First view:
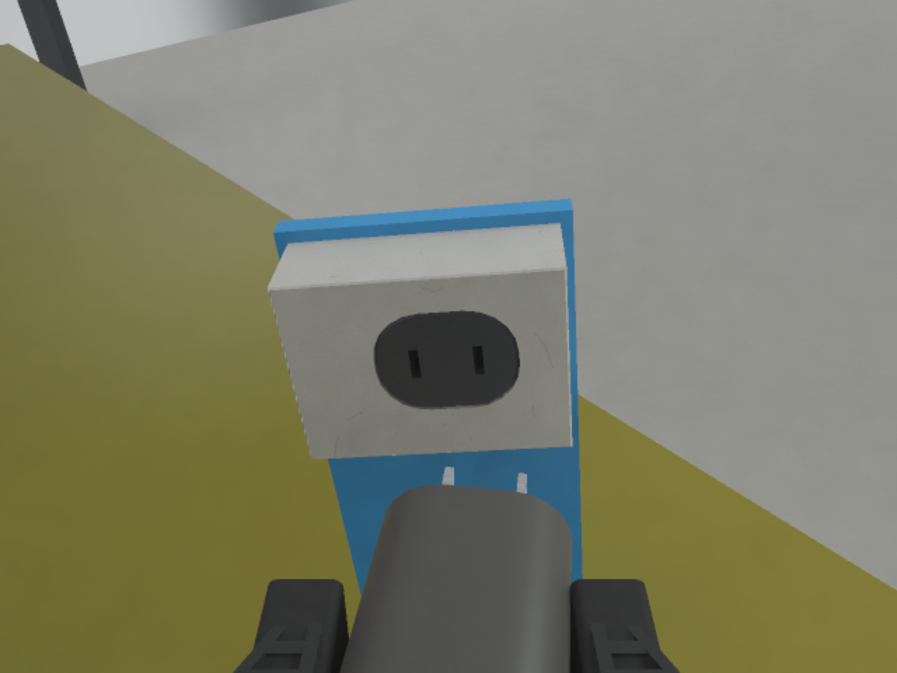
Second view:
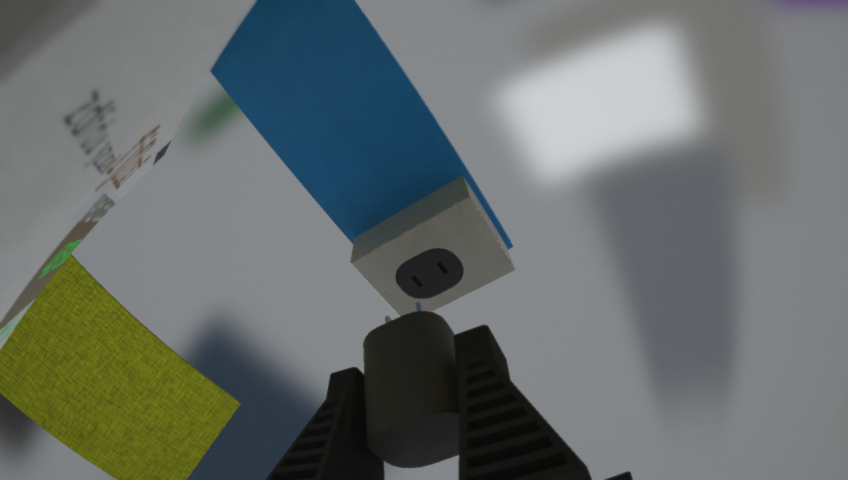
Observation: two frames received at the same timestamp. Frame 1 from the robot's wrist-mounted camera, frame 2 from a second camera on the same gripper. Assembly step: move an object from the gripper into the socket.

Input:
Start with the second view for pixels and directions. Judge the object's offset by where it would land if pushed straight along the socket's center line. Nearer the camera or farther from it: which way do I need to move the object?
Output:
Farther from it.
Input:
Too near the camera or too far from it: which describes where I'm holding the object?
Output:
Too near the camera.
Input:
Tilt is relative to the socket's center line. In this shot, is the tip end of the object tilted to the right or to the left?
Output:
It's tilted to the left.
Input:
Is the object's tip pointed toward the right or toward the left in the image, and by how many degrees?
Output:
Toward the left, 5°
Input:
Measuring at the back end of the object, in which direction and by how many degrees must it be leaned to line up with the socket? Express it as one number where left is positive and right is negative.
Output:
+5°
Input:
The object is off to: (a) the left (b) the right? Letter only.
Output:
a
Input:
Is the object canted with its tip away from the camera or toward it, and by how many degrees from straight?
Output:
Tip away from the camera, 2°
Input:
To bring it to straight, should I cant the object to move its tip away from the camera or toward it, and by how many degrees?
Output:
Tip toward the camera, 2°
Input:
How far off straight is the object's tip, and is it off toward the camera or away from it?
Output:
2°, away from the camera
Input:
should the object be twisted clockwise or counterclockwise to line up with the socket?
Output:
counterclockwise
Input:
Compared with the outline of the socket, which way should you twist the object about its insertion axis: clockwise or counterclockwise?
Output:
Twist it counterclockwise.
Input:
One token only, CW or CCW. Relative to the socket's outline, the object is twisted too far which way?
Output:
CW
